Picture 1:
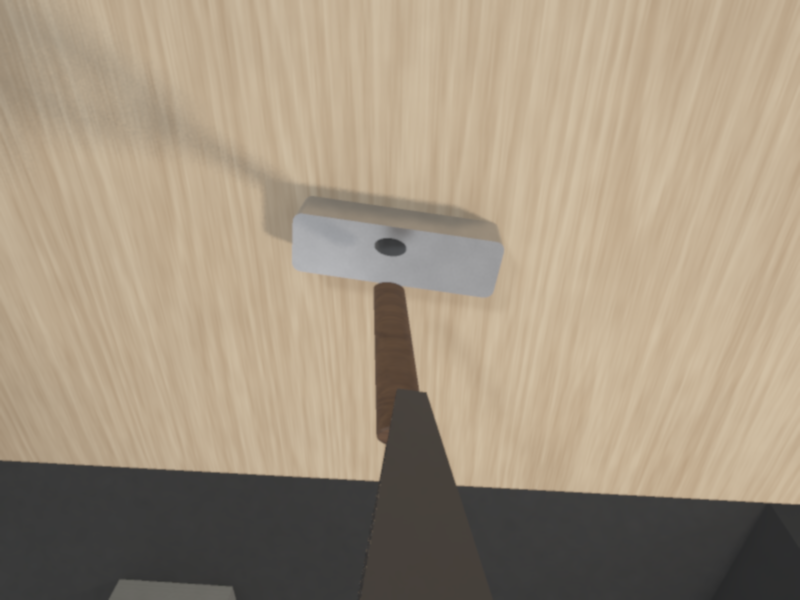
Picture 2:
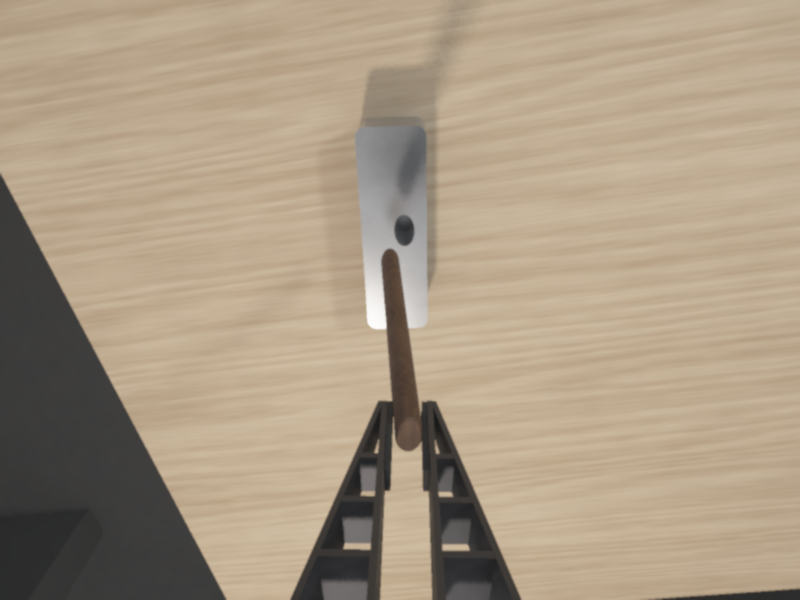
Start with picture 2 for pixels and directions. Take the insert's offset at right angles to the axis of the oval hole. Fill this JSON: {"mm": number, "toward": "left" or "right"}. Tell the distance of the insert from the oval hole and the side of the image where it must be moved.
{"mm": 5.9, "toward": "right"}

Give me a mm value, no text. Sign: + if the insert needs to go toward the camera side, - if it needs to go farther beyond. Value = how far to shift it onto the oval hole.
3.0

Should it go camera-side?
Yes.

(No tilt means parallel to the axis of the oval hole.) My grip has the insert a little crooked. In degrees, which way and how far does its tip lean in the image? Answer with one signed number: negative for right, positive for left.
5°

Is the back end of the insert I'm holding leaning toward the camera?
No.

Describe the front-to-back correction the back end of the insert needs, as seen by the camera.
Leaning toward the camera
